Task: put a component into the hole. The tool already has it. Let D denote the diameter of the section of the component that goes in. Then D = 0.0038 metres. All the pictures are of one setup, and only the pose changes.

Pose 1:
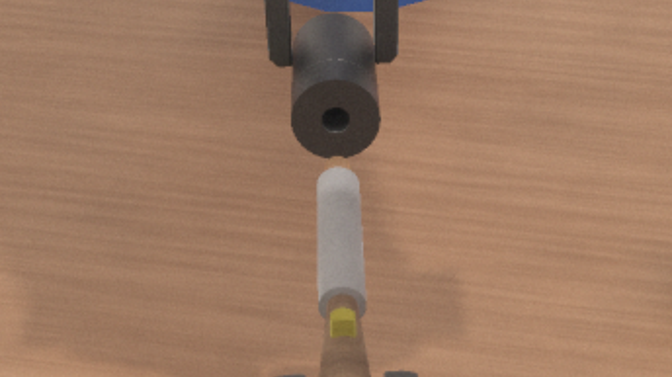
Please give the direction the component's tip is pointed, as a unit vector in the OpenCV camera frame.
[-0.04, -0.62, 0.78]

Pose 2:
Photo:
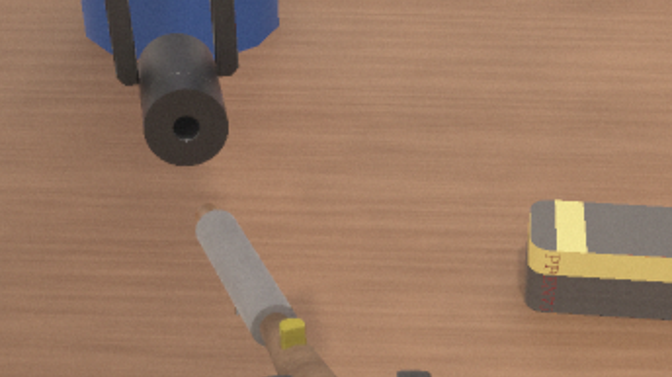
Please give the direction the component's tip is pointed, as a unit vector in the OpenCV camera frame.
[-0.35, -0.49, 0.80]

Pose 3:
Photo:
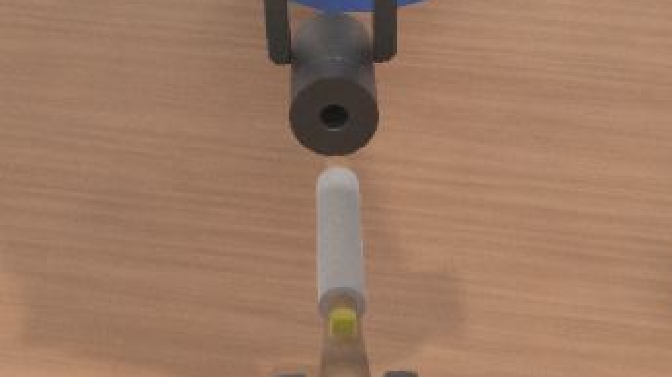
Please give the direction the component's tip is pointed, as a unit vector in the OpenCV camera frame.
[-0.04, -0.62, 0.78]

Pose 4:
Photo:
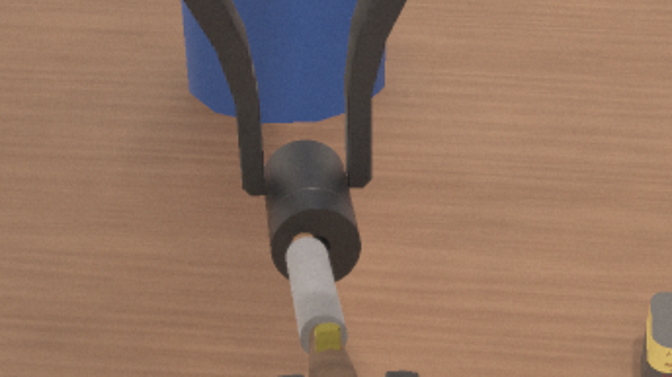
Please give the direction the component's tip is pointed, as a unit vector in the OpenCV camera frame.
[-0.12, -0.41, 0.90]

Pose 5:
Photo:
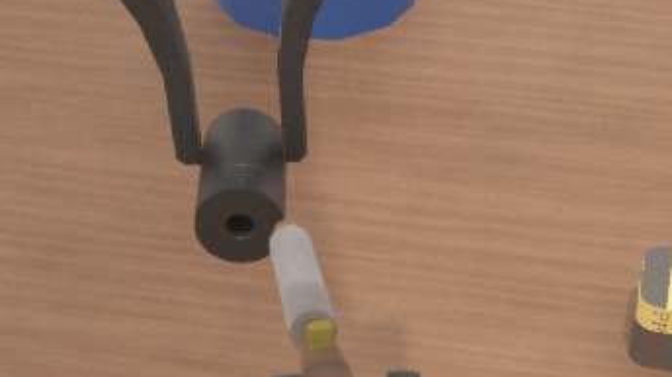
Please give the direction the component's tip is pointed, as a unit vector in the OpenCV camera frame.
[-0.17, -0.45, 0.88]

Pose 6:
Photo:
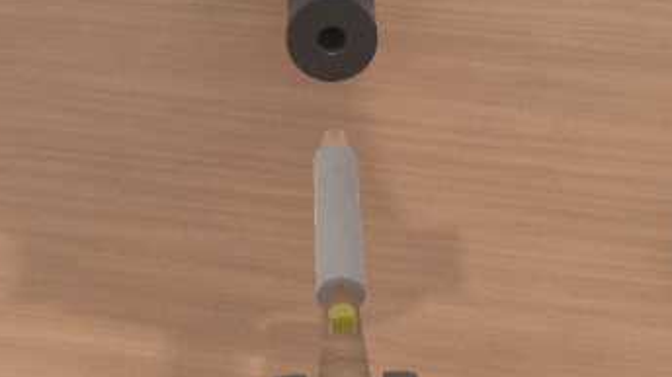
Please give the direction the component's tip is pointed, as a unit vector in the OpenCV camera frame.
[-0.05, -0.69, 0.72]
